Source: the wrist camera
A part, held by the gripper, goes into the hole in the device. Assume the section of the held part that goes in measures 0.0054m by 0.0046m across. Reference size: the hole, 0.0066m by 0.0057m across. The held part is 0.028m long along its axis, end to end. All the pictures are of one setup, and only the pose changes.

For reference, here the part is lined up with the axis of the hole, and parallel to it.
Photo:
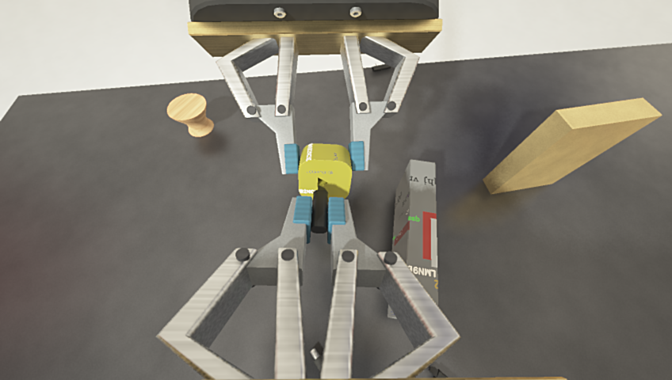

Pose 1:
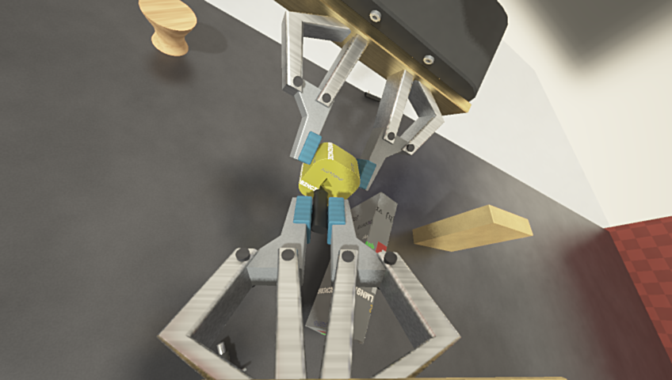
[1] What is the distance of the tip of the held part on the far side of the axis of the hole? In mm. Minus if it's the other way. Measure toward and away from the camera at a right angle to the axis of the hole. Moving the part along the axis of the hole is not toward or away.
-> 1.1

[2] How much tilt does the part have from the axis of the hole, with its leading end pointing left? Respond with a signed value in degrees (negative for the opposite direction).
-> 0

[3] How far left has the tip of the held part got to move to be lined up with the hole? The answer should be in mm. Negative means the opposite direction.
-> -2.6

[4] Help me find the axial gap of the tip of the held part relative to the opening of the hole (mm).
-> 2.2 mm

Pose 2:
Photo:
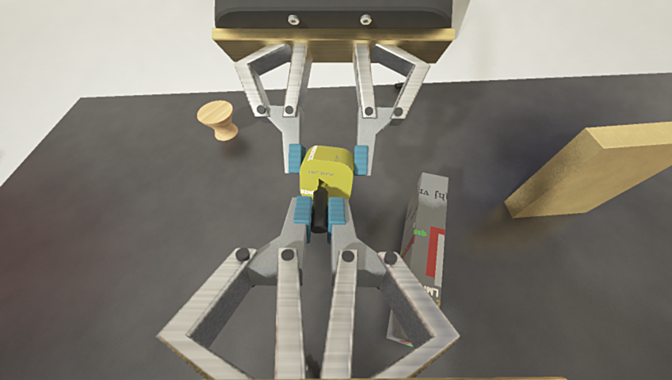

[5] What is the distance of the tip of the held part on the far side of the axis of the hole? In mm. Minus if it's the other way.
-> 0.0

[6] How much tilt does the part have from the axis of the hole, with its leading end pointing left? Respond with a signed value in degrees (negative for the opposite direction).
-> 8

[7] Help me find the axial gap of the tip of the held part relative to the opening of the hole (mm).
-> 3.5 mm

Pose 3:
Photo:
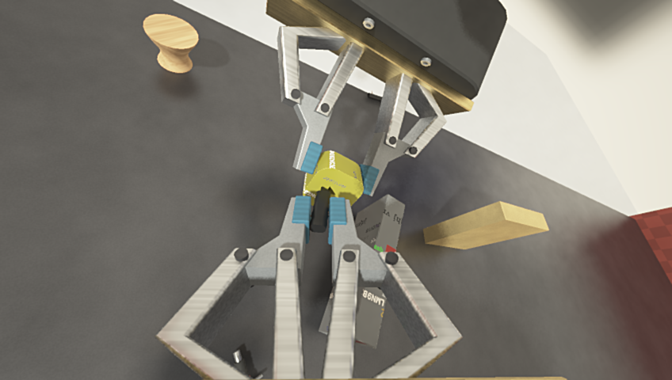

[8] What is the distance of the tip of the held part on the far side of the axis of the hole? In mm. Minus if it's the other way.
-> -2.2

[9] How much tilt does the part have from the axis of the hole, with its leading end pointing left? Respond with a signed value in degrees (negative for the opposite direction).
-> -5

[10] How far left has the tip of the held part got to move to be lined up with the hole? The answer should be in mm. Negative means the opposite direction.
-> -2.9

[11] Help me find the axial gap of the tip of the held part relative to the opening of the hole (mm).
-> 0.3 mm

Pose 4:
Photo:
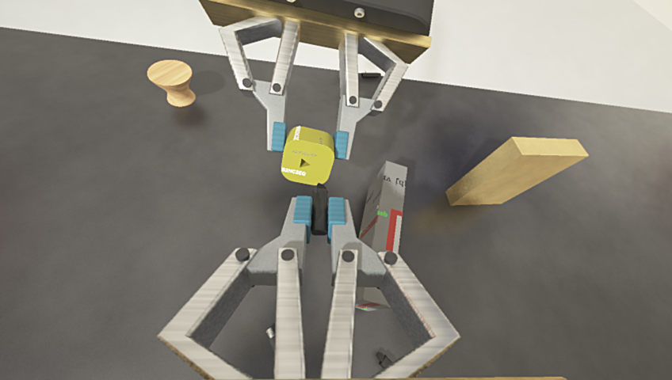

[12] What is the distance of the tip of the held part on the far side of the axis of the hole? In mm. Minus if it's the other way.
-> 0.4

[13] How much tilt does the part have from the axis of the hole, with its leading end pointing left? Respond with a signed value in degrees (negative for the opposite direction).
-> 2

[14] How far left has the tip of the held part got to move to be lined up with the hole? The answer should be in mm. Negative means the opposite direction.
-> 9.6

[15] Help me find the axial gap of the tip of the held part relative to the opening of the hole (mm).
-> 16.7 mm

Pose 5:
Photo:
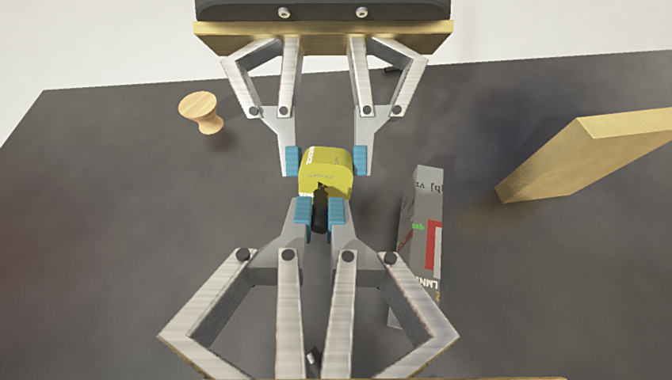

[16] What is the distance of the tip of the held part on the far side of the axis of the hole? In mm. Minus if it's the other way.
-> 0.1

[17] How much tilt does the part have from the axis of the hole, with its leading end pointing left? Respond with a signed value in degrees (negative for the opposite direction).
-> 3

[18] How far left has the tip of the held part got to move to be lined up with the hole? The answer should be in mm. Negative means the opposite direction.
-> -0.2

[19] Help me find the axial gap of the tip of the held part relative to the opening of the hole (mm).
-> 0.9 mm
